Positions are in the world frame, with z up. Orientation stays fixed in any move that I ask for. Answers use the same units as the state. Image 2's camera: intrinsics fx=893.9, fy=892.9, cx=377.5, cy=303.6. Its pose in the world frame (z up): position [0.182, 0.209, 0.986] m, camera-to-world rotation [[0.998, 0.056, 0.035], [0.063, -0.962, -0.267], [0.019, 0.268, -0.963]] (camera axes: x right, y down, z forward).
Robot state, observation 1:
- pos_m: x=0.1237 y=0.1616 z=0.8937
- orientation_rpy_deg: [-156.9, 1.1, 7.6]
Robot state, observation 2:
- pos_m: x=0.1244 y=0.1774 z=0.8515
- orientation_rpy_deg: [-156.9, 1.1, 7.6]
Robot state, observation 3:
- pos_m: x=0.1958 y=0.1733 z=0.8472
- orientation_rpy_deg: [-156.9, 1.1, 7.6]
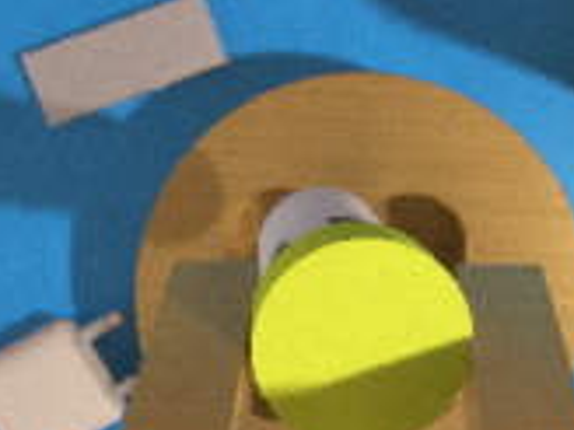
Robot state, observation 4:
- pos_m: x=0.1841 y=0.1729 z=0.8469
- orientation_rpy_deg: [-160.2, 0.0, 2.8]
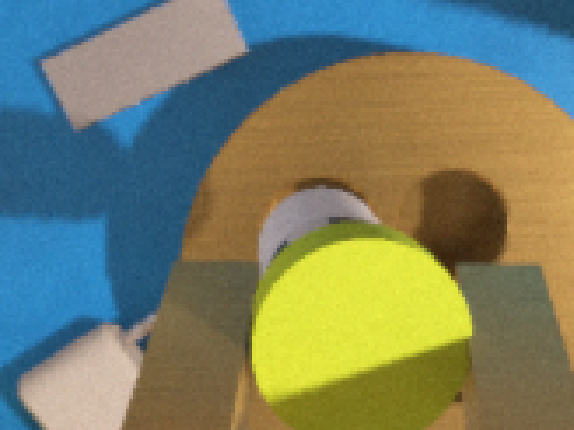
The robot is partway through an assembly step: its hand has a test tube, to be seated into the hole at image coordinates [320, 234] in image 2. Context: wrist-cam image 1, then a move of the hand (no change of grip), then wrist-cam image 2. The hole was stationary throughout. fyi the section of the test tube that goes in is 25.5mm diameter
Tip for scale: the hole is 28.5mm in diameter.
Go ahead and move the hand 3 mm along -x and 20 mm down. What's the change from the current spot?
x=-0.0030 y=0.0000 z=-0.0200
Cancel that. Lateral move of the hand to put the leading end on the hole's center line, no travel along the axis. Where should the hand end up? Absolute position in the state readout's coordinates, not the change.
x=0.1822 y=0.1668 z=0.8469
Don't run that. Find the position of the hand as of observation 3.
x=0.1958 y=0.1733 z=0.8472
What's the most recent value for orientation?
[-160.2, 0.0, 2.8]
